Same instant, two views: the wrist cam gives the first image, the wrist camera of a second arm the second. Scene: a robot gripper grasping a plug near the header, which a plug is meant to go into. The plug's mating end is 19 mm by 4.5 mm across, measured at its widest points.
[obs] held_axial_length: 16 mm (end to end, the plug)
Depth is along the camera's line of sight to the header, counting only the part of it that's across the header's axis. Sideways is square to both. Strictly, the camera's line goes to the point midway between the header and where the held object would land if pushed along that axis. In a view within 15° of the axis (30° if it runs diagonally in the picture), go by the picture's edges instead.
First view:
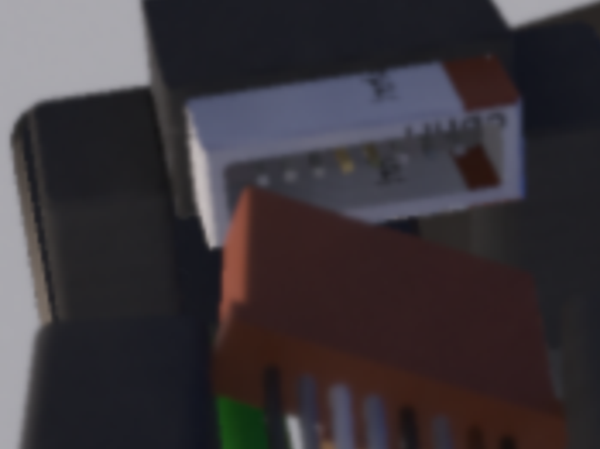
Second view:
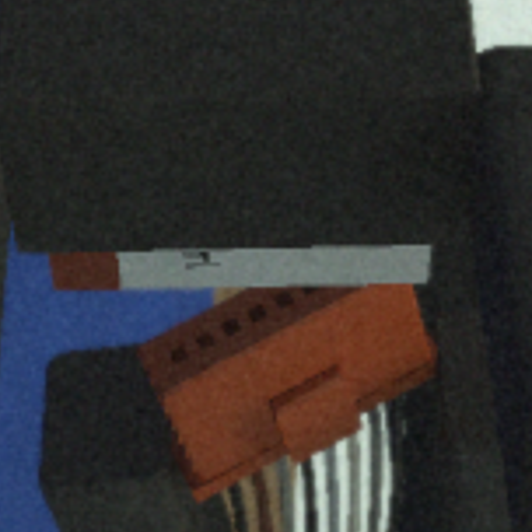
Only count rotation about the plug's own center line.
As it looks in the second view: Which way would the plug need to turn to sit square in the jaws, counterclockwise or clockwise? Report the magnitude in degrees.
Clockwise, 24°

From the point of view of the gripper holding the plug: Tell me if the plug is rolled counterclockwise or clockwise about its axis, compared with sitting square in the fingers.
Clockwise

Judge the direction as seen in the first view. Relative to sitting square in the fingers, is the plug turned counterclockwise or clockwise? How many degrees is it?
Clockwise, 24°
